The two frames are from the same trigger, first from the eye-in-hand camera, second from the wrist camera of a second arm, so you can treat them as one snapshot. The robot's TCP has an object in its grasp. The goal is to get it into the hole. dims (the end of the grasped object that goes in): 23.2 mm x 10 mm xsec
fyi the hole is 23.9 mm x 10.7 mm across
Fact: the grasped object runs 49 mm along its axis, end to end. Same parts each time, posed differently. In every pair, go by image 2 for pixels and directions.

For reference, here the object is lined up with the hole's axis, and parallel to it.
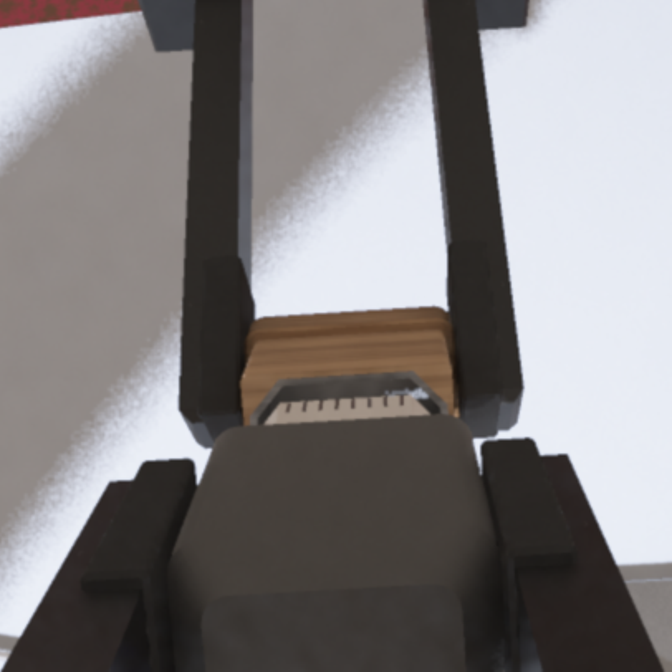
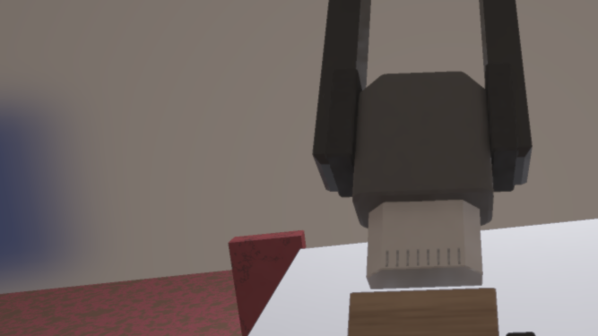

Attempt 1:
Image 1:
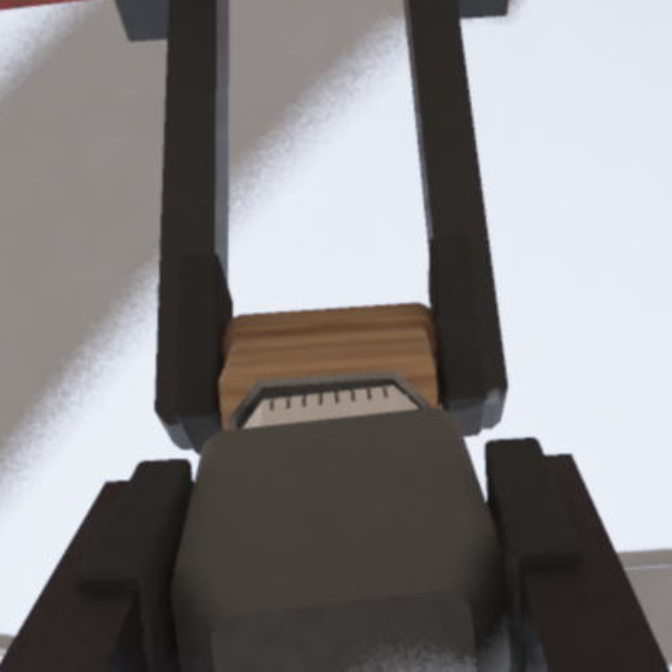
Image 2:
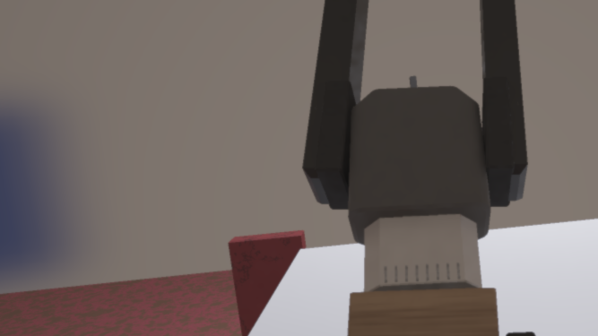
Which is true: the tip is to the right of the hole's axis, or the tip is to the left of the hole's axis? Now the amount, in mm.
left, 0.3 mm
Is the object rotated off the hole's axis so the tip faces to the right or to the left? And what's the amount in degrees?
right, 2 degrees
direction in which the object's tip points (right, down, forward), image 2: [0.06, 0.85, -0.52]
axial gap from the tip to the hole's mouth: 2.1 mm

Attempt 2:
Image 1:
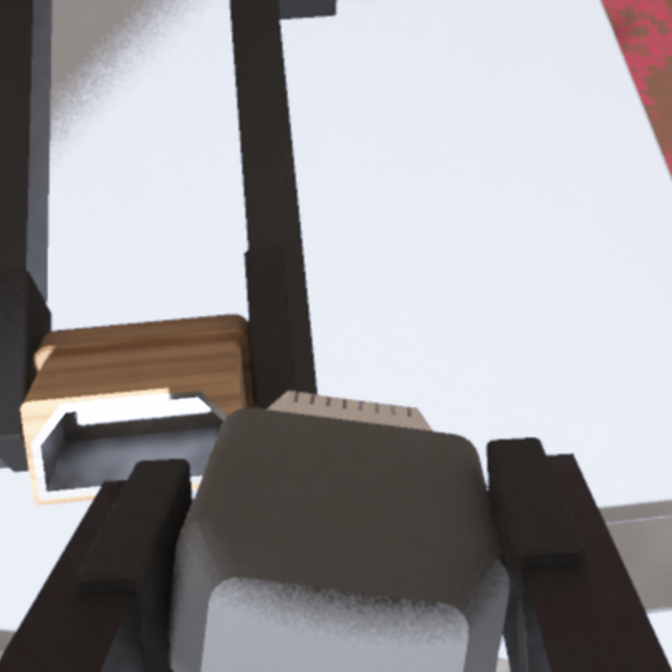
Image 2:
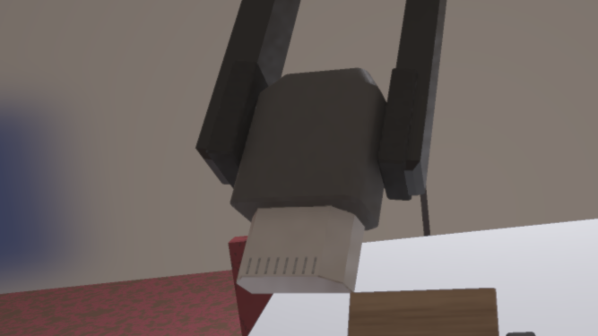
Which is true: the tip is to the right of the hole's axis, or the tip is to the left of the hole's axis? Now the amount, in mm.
left, 26.3 mm
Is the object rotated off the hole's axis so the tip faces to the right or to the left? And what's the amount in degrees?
left, 6 degrees
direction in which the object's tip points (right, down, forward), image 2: [-0.08, 0.89, -0.44]
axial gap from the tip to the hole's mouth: 4.8 mm

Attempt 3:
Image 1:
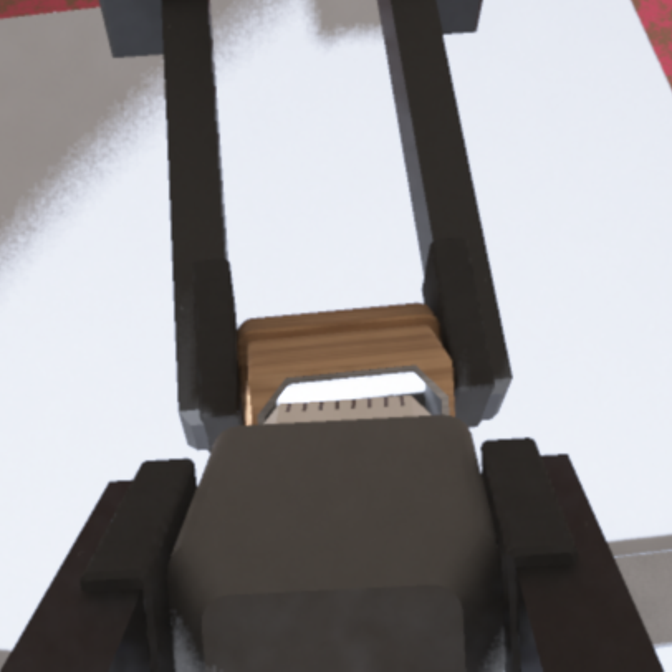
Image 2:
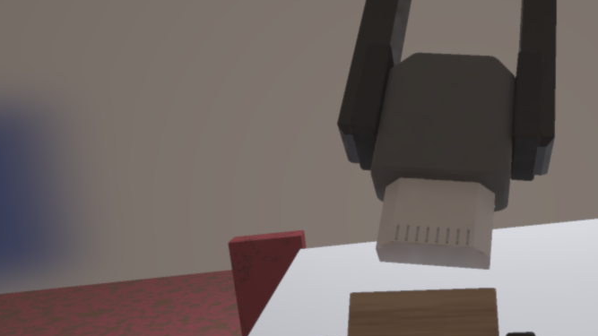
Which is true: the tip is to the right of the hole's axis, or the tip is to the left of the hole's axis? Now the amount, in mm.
right, 1.6 mm
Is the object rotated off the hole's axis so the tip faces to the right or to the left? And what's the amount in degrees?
left, 7 degrees
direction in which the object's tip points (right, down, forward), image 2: [-0.09, 0.87, -0.49]
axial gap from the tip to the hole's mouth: 9.7 mm

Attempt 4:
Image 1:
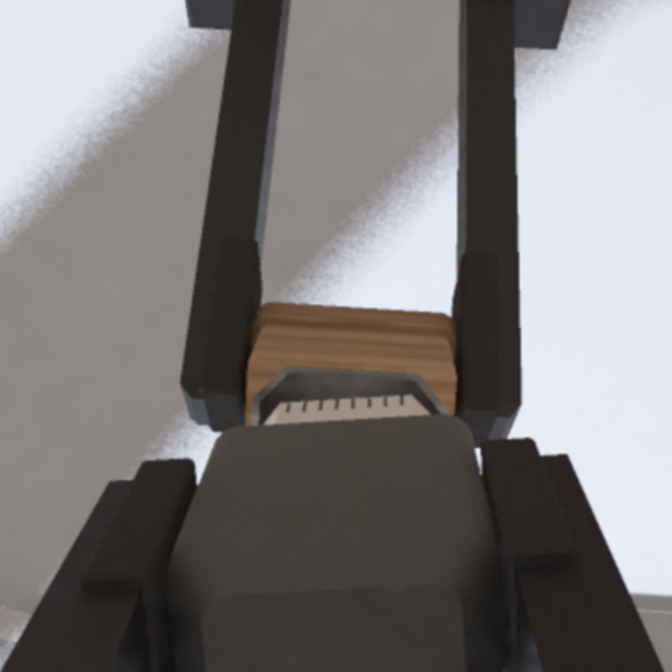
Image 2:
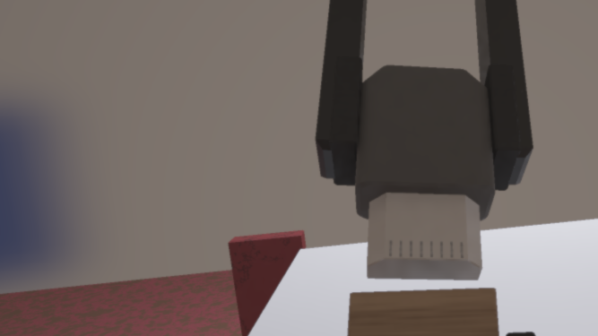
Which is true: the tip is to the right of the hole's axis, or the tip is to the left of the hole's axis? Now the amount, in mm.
0.0 mm
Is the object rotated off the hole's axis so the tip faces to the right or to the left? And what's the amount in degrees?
0 degrees
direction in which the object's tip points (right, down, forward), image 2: [0.03, 0.87, -0.50]
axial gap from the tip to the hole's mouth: 7.2 mm
